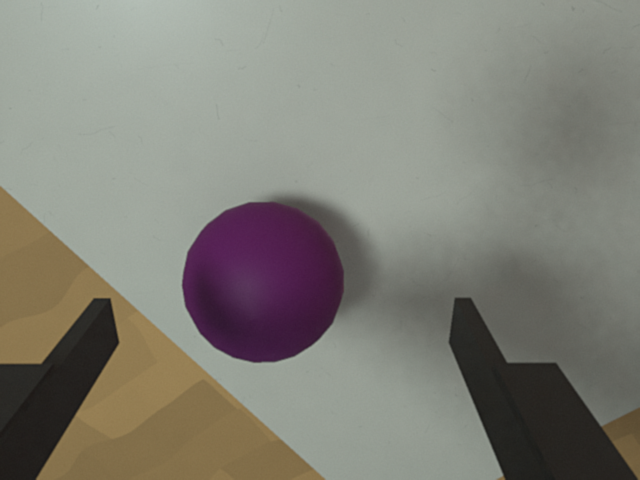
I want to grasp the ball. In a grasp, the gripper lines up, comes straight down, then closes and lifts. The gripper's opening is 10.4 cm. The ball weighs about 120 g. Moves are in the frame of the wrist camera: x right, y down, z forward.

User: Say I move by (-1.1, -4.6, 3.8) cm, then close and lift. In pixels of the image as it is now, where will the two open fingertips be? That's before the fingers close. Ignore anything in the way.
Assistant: (130, 184) and (396, 184)

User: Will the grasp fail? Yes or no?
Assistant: Yes

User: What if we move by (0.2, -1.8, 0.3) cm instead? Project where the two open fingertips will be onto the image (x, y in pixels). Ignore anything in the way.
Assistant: (125, 261) and (453, 261)

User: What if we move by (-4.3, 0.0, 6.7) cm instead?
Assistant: (82, 294) and (314, 294)

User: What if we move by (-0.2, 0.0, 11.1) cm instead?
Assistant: (199, 285) and (391, 285)
